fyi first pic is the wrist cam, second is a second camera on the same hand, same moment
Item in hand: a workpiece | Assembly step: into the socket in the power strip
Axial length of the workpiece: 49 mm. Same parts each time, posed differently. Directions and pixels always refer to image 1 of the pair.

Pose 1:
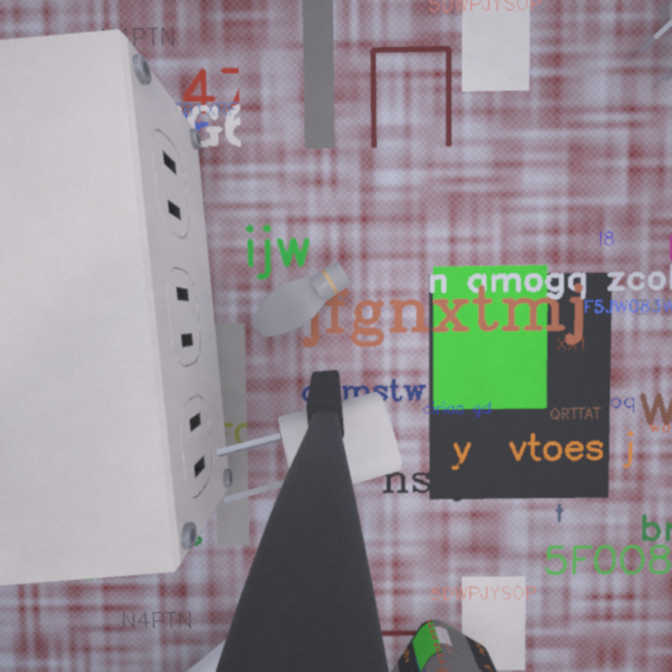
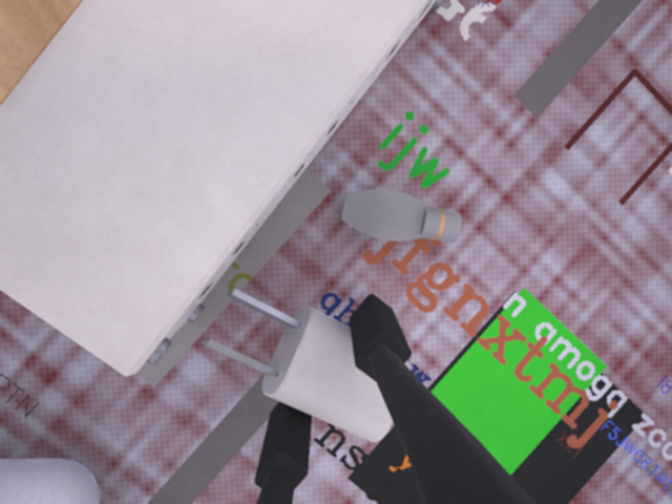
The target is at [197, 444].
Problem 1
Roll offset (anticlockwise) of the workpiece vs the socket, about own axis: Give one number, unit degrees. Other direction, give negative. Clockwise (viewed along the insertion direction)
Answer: -23
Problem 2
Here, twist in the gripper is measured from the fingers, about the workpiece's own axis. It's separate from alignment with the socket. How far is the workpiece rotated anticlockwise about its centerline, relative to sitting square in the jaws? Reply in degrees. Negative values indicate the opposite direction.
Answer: -31
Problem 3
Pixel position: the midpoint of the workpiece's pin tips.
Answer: [221, 476]
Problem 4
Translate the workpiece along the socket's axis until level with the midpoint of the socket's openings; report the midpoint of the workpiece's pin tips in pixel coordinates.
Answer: [200, 478]
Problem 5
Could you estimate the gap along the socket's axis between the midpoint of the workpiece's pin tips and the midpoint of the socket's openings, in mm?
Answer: 6 mm

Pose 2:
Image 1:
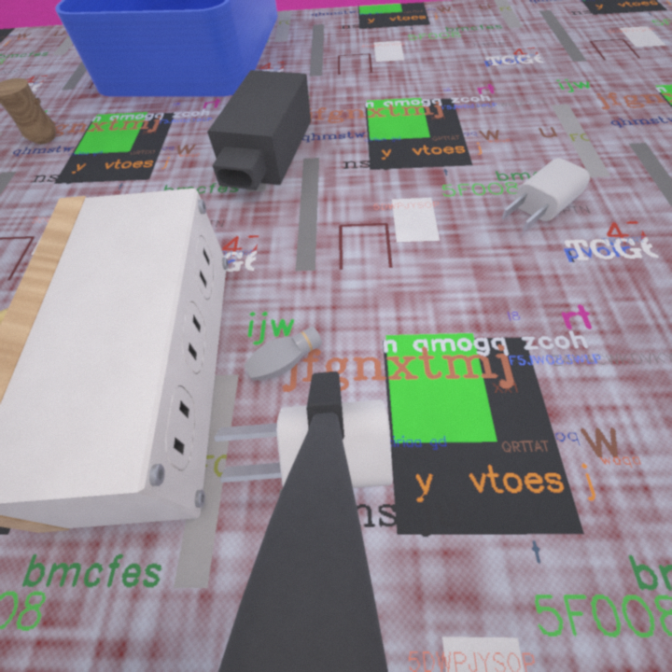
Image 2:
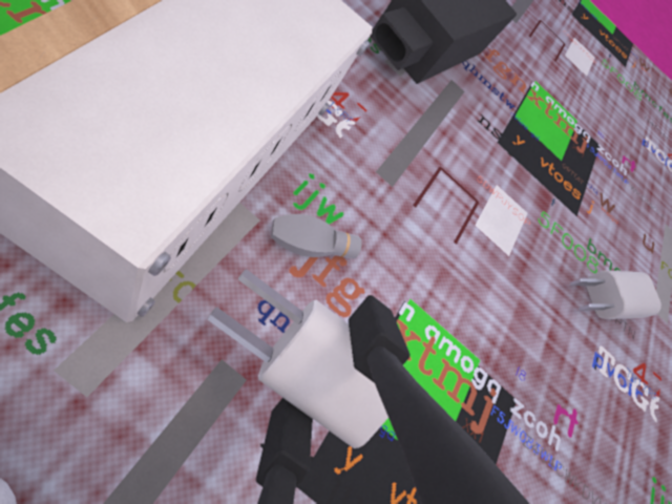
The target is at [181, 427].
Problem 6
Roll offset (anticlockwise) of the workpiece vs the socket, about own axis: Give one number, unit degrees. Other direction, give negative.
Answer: 42
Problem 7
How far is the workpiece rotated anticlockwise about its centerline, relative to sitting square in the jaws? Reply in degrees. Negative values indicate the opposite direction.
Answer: 0
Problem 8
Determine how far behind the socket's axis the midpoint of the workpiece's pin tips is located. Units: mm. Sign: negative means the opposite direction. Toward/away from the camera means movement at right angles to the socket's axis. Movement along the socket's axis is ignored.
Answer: -14
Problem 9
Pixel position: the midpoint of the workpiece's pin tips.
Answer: [219, 454]
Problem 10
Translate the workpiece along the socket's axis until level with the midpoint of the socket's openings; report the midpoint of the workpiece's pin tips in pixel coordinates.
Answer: [162, 459]
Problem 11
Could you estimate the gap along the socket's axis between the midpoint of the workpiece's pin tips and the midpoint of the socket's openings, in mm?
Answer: 17 mm
